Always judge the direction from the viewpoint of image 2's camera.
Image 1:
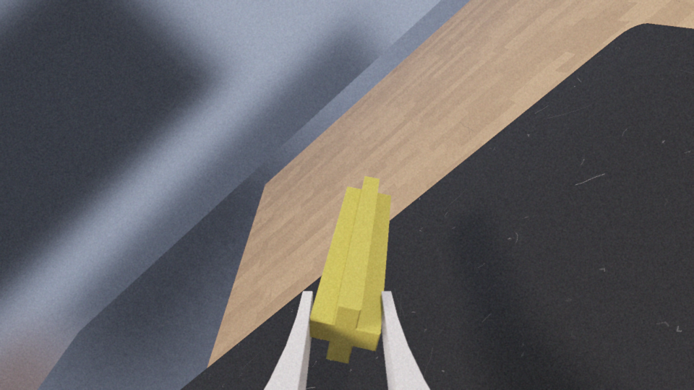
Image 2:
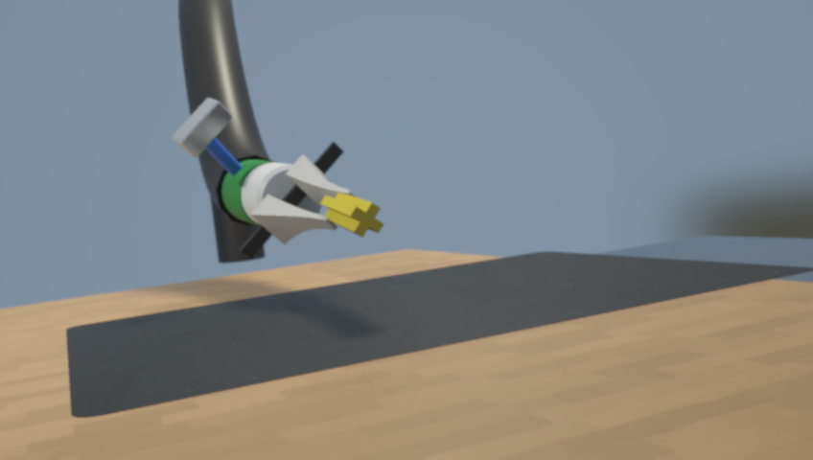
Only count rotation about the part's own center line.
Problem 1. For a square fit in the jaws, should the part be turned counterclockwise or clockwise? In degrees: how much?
clockwise, 10°
